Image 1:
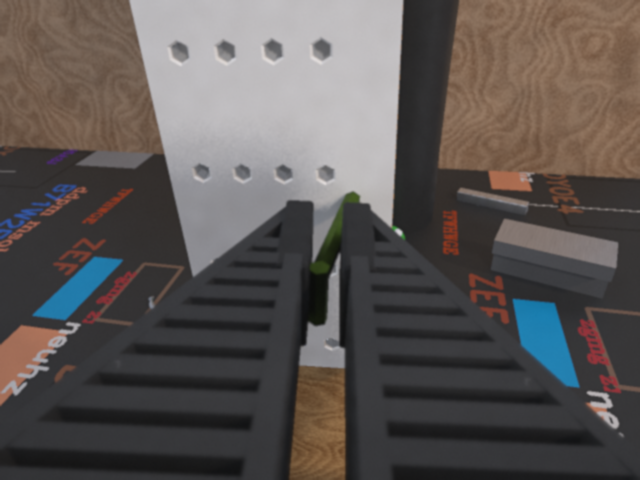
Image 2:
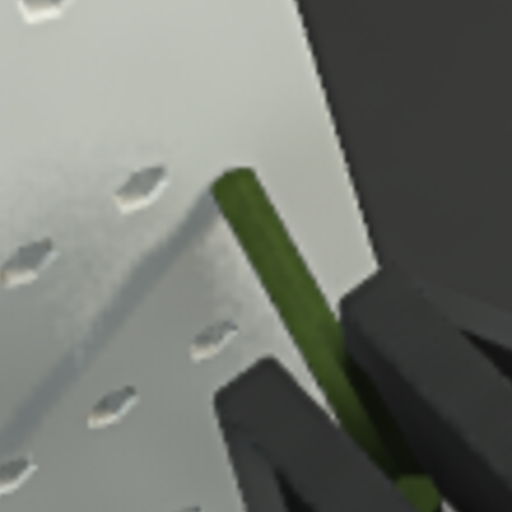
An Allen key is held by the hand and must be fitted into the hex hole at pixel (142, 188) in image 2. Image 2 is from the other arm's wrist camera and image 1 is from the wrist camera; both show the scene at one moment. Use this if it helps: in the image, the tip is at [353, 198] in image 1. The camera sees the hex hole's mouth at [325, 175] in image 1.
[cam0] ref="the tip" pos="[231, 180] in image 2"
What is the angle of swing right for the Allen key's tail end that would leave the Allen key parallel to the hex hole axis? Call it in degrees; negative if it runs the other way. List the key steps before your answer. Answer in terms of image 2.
Tip at [231, 180]
30 mm back along its center line: [389, 463]
If it were straight, that would be at [433, 436]
The difference has a component of 51.0 px left
At about 12.26 px/mm, that's 51.0 / 12.26 = 4.2 mm
Its tail end leans asin(4.2 / 30) = 8° that way, so its tip points right
Answer: 8
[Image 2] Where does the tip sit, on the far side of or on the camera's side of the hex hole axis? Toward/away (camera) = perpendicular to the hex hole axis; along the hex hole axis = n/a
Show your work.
Image 2: tip at [231, 180], hex hole at [142, 188]
Image 1: tip at [353, 198], hex hole at [325, 175]
Let g be the gap along the axis, d the offset away from image 2's camera, and s the offset to the right in image 2
s ≈ 6.3 mm
In image 2 it looks 3.8 mm out along the axis: 0.87 g + 0.5 d - 0.01 s = 3.8
In image 1 it looks 4.0 mm out along the axis: 0.44 g + 0.83 d - 0.35 s = 4.0
Solving: g = 0.2 mm, d = 7.4 mm
Answer: Far side
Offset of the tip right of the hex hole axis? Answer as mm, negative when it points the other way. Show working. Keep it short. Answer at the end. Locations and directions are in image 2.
Tip at [231, 180], hex hole at [142, 188]
Gap along the axis ≈ 0.4 mm
Pushed straight in, it lands at [228, 177]
Its miss has a component of 75.0 px right
Scale that way ≈ 11.95 px/mm
Offset = 75.0 / 11.95 = 6.3 mm
Answer: 6.3
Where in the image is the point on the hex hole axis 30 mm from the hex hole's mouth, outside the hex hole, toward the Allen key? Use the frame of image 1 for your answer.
[309, 236]
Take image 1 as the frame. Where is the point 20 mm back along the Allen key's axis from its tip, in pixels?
[335, 238]
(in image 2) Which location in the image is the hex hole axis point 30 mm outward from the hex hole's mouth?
[347, 453]
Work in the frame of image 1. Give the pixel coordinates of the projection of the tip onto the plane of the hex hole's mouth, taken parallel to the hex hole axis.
[353, 197]
